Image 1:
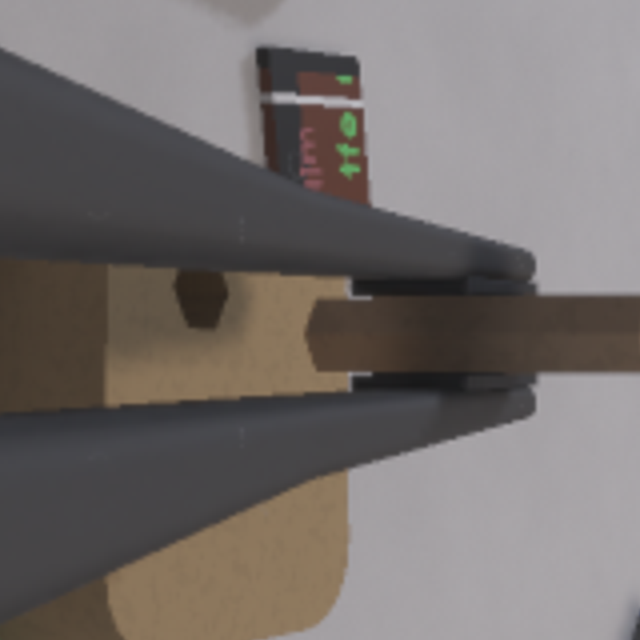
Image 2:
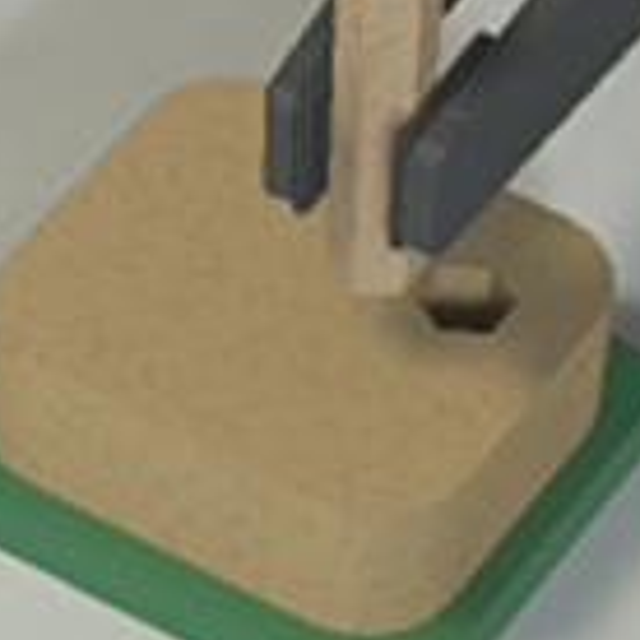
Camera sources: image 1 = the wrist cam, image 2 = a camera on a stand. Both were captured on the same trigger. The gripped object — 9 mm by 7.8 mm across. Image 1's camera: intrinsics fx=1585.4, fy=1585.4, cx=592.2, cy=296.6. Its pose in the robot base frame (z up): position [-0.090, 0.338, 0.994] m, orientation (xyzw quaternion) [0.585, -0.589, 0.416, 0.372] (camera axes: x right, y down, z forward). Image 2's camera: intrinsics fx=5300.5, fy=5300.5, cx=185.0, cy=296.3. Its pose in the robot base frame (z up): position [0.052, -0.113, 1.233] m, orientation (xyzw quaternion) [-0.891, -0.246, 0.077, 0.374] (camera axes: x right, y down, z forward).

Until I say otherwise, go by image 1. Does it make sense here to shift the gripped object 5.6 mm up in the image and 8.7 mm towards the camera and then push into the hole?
Not yet. Tilt the gripped object's tail end 2 degrees up in the image, pivoting on its leading end. Turn it 3 degrees clockwise, as seen from its tail end. Then make that move, and slide it straight in.
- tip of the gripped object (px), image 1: [324, 334]
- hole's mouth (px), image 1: [201, 289]
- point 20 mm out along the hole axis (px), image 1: [369, 277]
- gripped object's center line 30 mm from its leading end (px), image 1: [583, 333]
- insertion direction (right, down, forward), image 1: [-0.92, 0.05, 0.38]
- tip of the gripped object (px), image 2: [376, 266]
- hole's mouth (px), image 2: [465, 299]
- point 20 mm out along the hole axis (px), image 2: [484, 139]
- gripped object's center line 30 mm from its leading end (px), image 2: [389, 8]
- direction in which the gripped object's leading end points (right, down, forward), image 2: [-0.01, 0.72, 0.69]
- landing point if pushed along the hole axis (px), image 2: [369, 338]
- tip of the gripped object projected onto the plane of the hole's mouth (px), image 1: [253, 338]
